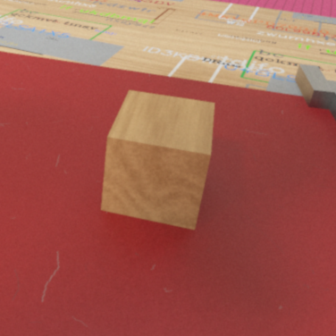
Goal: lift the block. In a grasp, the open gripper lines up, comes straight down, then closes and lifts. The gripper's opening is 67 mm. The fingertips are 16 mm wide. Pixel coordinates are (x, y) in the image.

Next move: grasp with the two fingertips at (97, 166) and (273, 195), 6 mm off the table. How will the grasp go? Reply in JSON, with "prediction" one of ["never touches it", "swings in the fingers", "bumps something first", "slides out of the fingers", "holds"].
{"prediction": "holds"}
